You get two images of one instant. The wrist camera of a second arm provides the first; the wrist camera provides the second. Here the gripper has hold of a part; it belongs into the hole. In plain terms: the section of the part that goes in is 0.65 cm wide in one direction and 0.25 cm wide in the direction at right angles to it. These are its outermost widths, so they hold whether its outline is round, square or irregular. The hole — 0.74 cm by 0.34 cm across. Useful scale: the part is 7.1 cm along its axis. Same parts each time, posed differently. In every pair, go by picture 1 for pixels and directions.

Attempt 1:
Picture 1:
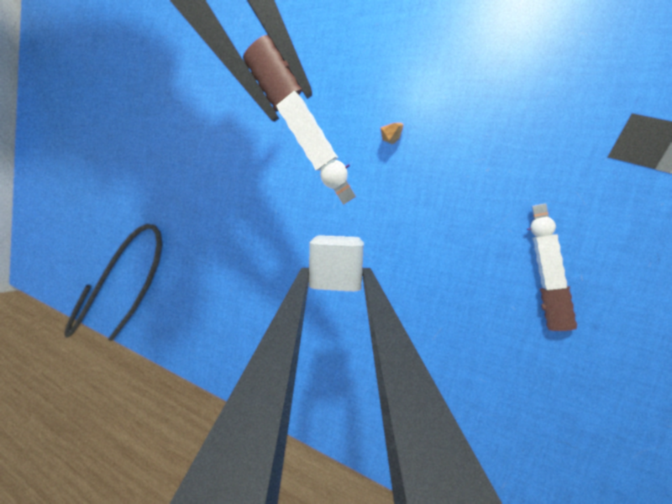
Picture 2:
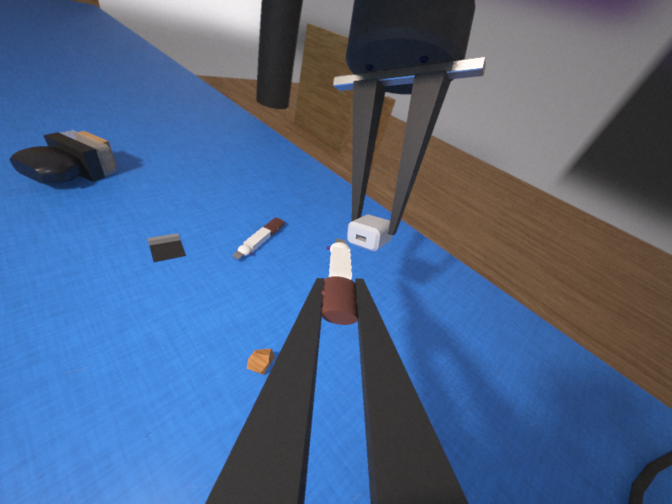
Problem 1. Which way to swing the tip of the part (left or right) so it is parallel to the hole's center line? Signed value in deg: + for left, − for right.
+34

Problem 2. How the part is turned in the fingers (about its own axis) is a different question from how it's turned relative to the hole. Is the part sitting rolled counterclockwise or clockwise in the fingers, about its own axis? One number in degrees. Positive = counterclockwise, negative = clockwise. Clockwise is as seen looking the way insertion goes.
-10

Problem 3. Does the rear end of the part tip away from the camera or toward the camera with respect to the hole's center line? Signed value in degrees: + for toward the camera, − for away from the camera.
-1
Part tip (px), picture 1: [350, 200]
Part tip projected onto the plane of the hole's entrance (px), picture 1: [348, 238]
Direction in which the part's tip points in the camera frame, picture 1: [0.53, 0.84, 0.11]

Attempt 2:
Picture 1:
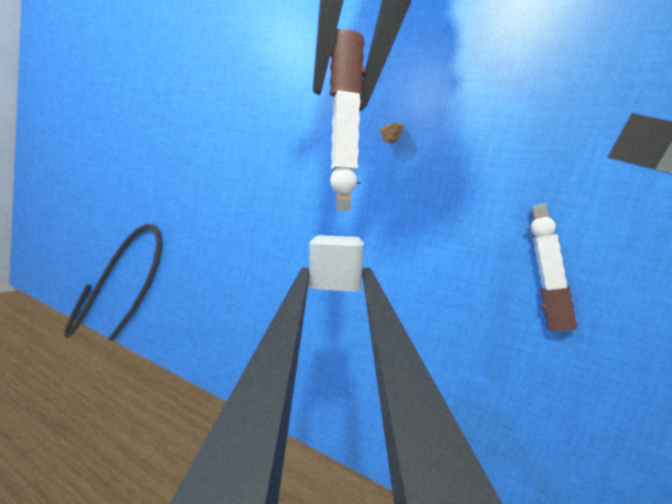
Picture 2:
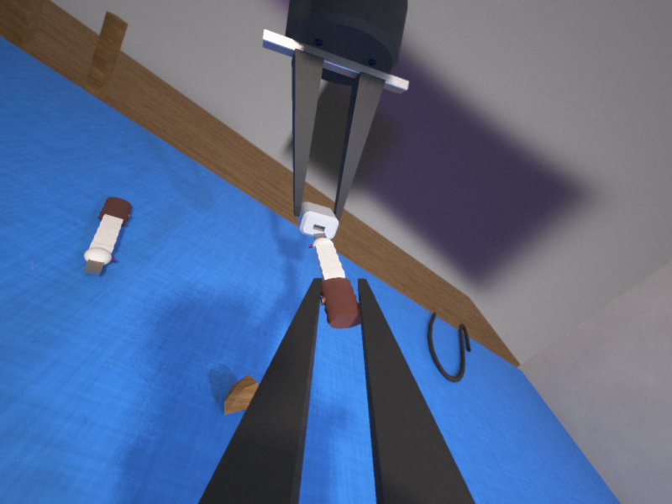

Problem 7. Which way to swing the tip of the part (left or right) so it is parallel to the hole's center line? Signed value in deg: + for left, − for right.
0

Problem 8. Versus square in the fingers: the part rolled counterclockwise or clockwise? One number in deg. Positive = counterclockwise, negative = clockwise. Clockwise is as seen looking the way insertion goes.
-1

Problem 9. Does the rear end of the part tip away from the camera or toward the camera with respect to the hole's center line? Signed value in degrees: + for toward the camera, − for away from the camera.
-3
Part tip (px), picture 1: [342, 210]
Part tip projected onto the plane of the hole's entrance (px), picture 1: [341, 237]
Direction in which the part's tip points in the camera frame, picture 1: [-0.03, 0.99, 0.12]

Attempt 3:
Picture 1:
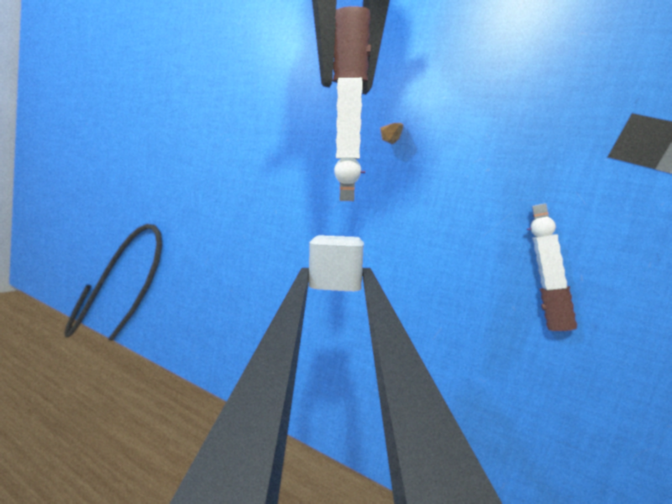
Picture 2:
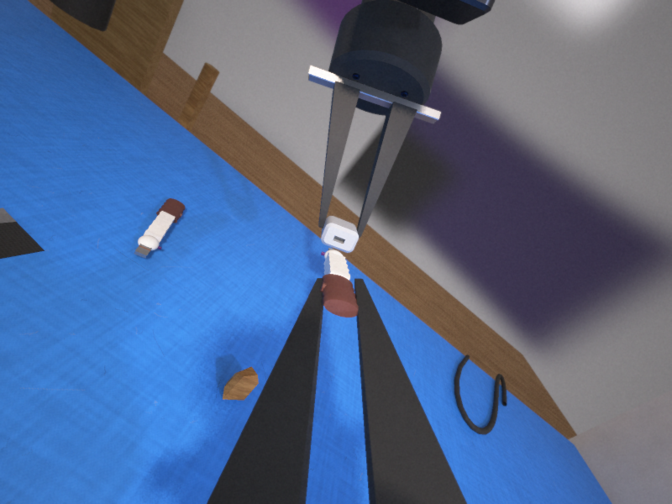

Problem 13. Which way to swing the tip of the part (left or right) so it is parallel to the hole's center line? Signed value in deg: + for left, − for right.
+1

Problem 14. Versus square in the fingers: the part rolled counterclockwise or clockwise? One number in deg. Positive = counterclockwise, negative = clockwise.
-20

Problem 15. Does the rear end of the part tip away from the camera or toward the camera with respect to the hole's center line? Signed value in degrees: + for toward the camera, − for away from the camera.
+5
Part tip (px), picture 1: [346, 201]
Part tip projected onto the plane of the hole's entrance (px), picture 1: [345, 237]
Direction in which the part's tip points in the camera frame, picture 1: [-0.02, 0.97, 0.25]

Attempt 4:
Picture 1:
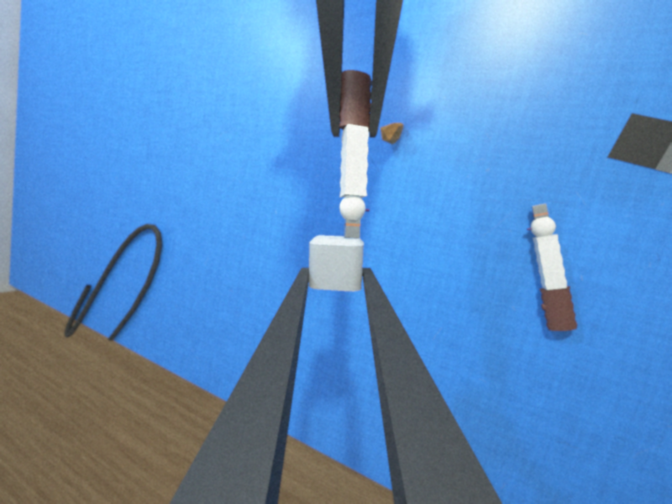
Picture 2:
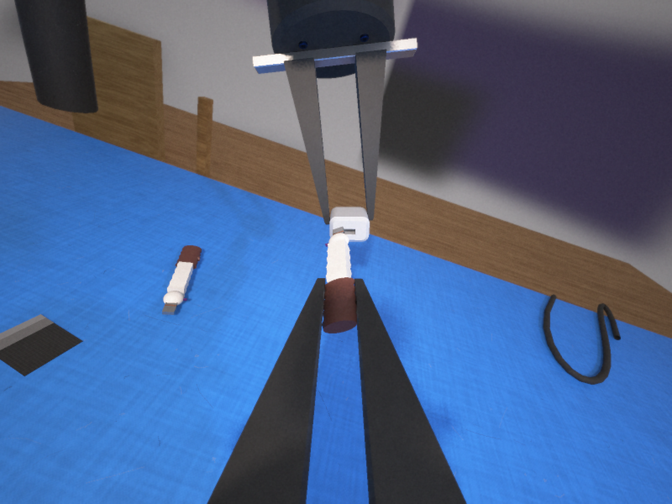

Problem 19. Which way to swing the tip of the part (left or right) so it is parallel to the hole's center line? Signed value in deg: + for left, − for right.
0

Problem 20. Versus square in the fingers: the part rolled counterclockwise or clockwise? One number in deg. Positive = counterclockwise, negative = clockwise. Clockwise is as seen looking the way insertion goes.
+21

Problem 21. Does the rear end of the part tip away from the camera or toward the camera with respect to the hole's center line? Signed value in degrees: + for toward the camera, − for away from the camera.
-10
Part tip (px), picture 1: [351, 237]
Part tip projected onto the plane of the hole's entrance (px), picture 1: [351, 238]
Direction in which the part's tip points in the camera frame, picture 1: [-0.03, 1.00, 0.00]
